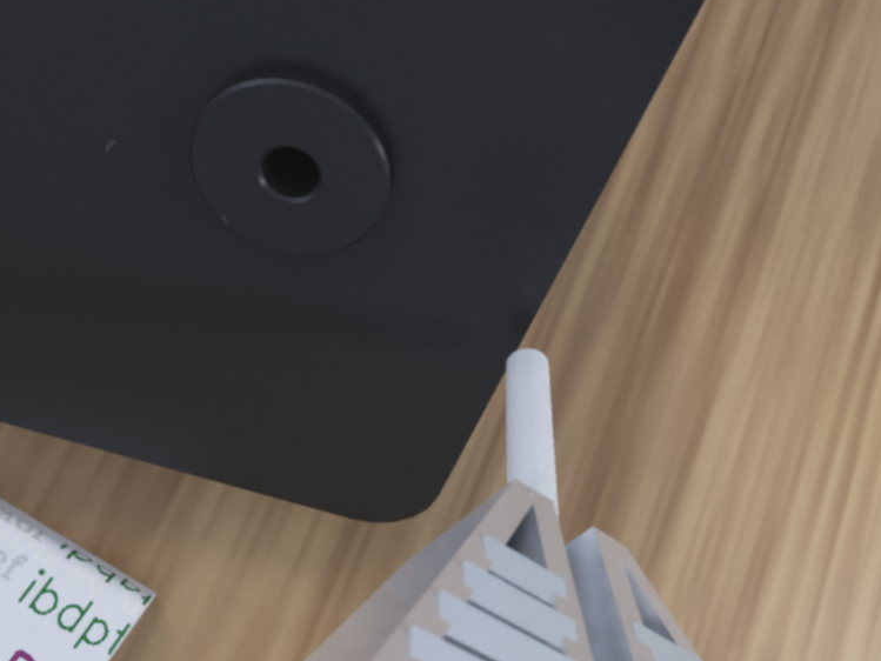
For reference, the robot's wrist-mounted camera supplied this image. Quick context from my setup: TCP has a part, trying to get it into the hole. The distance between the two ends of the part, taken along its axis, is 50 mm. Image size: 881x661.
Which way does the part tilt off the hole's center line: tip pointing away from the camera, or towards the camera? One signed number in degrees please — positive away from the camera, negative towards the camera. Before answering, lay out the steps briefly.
If it were straight, the part would be seen about 42° from end-on
It's seen about 40° from end-on
Its back end leans 42 - 40 = 2° towards the camera, so its tip points away from the camera
=> +2
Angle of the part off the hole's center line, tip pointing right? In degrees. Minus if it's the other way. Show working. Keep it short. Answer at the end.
Tip at [527, 362]
10 mm back along its center line: [529, 422]
If it were straight, that would be at [524, 424]
The difference has a component of 3.9 px right
At about 9.22 px/mm, that's 3.9 / 9.22 = 0.4 mm
Its back end leans asin(0.4 / 10) = 2° that way, so its tip points left
=> -2
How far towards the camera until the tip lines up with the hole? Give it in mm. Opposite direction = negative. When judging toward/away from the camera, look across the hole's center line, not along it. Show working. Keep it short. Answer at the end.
Tip at [527, 362], hole at [289, 175]
Gap along the axis ≈ 1.1 mm
Pushed straight in, it lands at [527, 356]
Its miss has a component of 124.9 px away from the camera
Scale that way ≈ 7.31 px/mm
Offset = 124.9 / 7.31 = 17.1 mm
=> +17.1
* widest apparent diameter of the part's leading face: 34 px
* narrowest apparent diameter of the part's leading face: 26 px
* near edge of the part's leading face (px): [531, 349]
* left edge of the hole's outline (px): [260, 168]
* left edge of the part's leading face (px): [510, 359]
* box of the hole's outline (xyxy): [260, 149, 318, 199]
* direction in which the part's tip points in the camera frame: [-0.01, -0.58, 0.81]
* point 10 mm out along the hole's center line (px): [263, 228]
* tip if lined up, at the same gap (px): [286, 180]
